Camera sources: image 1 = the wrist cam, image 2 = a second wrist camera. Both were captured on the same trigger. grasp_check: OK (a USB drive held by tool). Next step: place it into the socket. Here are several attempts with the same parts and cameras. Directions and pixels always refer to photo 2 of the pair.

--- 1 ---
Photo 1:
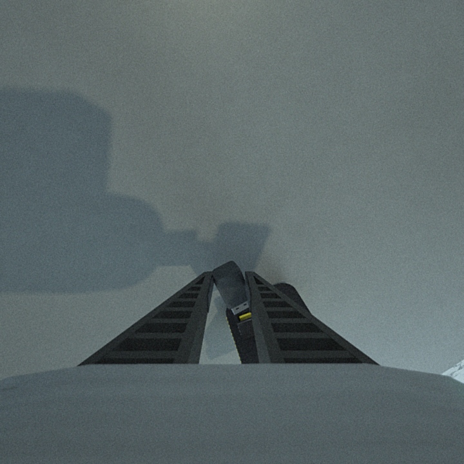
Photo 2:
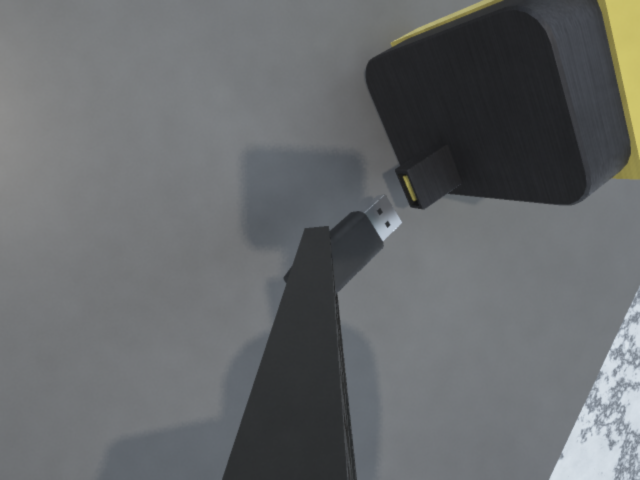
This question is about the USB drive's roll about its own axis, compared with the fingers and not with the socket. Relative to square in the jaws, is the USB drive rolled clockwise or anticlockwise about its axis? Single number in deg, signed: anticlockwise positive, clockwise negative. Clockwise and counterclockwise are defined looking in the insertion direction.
24.3

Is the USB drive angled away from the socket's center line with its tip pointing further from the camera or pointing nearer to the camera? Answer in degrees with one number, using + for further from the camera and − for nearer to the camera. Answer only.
8.8

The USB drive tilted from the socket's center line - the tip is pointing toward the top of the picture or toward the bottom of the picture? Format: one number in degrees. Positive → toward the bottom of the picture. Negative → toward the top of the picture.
-7.5
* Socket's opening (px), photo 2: [408, 189]

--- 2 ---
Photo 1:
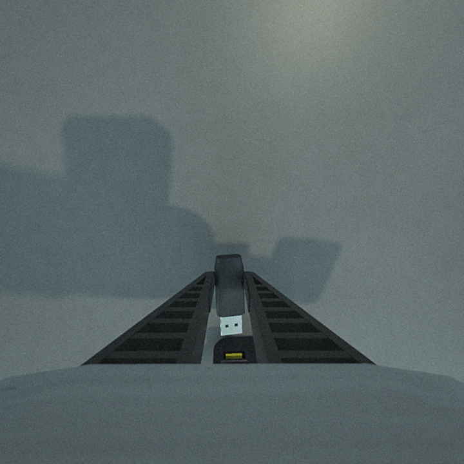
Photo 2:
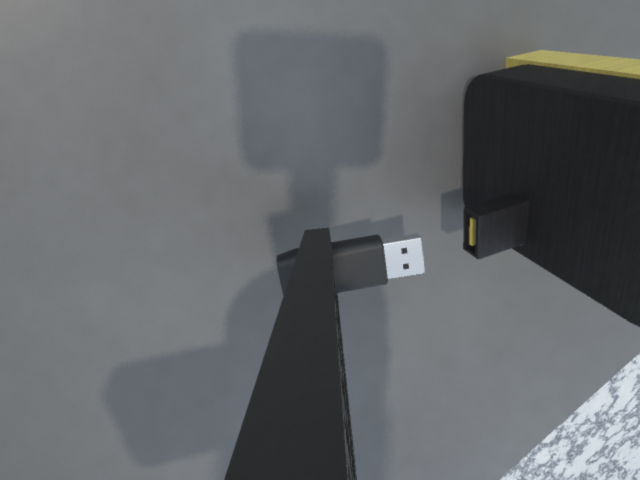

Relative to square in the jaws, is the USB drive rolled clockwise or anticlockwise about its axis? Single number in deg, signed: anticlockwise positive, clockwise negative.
9.6

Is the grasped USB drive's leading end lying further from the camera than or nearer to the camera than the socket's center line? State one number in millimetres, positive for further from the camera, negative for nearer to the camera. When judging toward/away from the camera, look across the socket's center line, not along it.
1.3

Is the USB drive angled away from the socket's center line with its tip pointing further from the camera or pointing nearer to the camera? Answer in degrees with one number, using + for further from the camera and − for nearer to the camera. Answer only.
-13.8

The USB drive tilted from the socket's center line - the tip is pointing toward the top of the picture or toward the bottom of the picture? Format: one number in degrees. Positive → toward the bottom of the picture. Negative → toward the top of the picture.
8.5
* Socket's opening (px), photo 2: [470, 233]

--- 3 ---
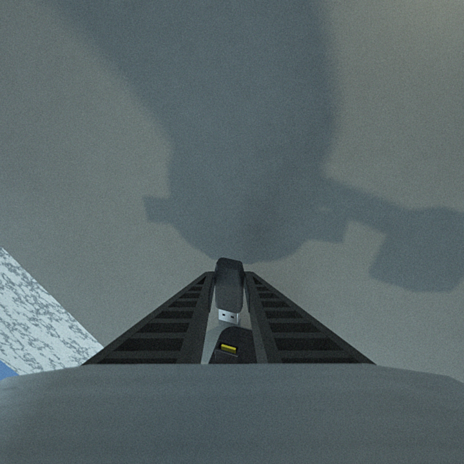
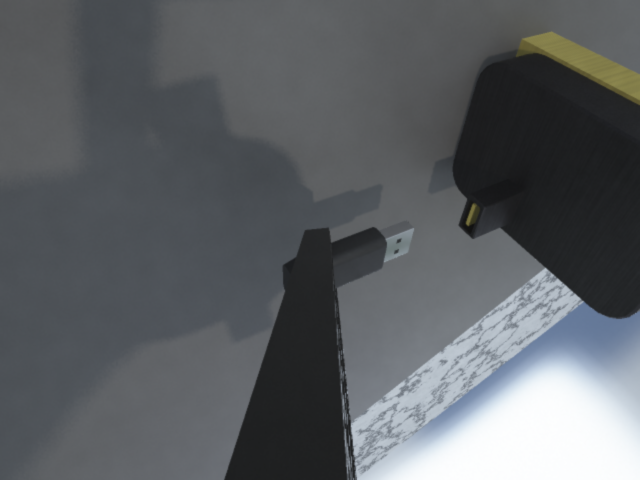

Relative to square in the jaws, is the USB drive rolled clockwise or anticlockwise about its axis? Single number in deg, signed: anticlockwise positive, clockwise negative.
-18.6

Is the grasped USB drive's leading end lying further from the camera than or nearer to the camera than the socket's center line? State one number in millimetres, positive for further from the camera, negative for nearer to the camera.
1.5

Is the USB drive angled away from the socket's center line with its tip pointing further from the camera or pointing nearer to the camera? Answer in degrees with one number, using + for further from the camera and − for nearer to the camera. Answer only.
0.0

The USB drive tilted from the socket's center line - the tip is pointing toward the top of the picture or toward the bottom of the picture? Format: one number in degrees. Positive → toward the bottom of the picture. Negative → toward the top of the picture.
0.0
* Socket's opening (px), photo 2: [470, 217]

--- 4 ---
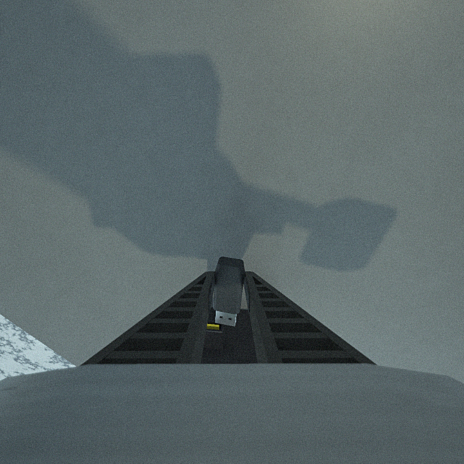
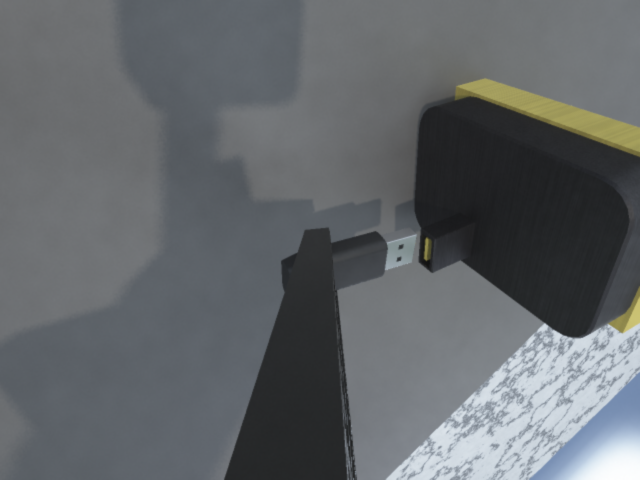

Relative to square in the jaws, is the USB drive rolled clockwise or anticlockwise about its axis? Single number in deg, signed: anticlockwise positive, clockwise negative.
-10.8

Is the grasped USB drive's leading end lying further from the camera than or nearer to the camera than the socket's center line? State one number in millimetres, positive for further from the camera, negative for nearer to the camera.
-10.1

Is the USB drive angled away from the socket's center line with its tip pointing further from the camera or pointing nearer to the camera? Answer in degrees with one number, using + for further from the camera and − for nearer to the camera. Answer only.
-1.1

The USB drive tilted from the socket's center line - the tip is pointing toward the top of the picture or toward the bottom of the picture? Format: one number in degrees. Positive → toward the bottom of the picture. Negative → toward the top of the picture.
5.6
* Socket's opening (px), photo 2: [426, 251]

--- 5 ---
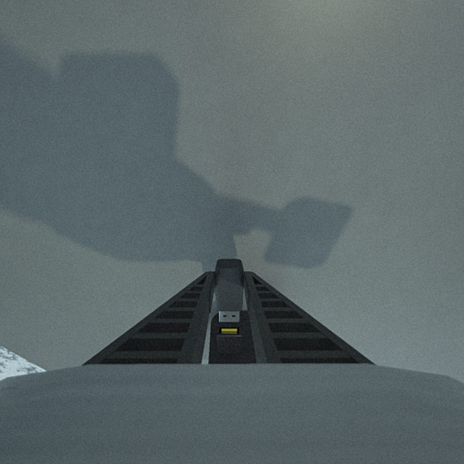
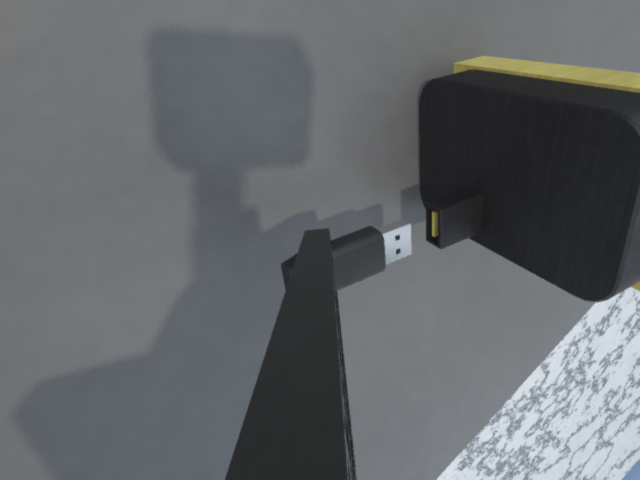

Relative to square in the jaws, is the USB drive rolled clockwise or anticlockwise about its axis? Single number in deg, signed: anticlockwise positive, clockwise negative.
0.0

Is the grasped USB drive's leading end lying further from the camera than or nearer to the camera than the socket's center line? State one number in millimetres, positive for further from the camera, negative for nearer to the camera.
0.0

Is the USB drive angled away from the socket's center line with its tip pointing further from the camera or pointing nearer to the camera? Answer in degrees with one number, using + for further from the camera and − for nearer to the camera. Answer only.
0.0

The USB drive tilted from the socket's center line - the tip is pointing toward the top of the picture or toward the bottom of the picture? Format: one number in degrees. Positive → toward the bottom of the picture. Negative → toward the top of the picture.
0.0
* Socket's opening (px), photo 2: [433, 226]

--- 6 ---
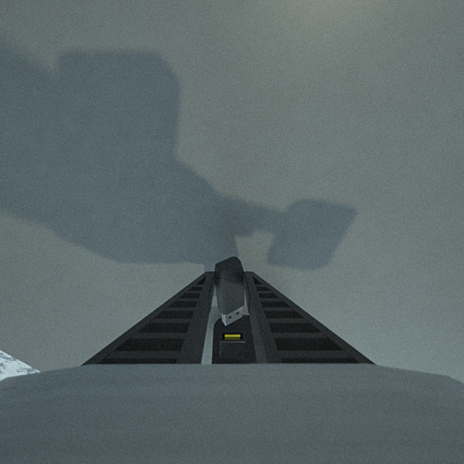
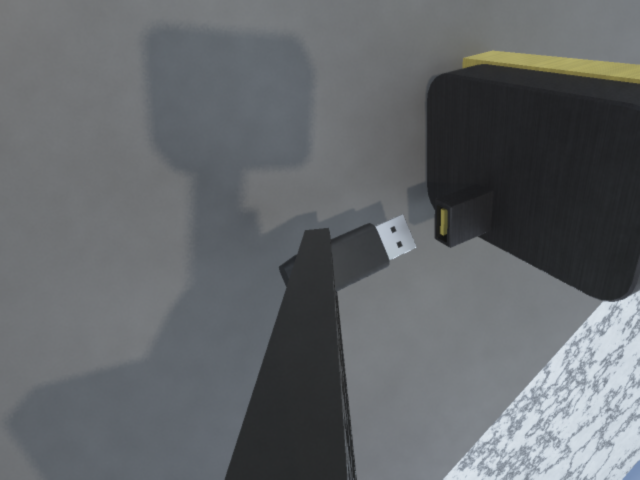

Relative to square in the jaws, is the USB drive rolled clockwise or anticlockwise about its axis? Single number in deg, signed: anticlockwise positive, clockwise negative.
31.3

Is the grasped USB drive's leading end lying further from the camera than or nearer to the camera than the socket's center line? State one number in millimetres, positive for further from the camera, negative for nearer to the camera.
3.2

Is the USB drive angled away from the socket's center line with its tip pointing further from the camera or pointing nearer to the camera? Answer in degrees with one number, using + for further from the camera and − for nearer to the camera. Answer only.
-1.6

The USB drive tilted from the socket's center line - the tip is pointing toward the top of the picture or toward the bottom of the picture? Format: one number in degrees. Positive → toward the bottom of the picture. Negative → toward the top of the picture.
-2.8
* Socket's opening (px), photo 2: [442, 224]
